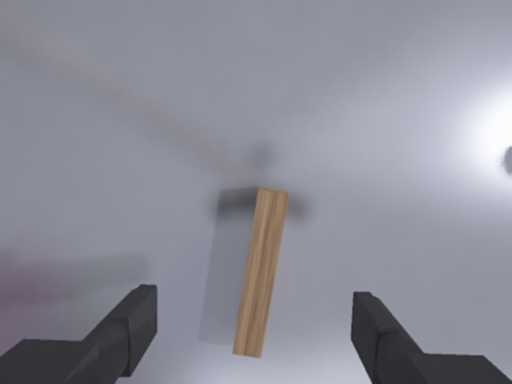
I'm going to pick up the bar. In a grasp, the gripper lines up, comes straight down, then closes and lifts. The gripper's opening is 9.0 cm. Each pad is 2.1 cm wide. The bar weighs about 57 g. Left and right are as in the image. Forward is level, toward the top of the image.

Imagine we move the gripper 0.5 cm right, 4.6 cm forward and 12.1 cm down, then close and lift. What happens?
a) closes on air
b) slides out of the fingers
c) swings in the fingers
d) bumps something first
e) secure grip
e

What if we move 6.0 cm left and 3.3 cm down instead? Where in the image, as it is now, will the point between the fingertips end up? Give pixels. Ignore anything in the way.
[150, 284]

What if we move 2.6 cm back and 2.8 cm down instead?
[255, 334]

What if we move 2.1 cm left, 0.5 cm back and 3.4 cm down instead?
[218, 293]

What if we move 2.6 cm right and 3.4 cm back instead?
[309, 382]

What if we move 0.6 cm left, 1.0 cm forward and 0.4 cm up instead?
[241, 294]

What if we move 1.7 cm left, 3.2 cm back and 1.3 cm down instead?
[221, 359]

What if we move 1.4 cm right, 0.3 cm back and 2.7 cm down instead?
[281, 294]

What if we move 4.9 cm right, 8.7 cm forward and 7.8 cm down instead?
[330, 133]
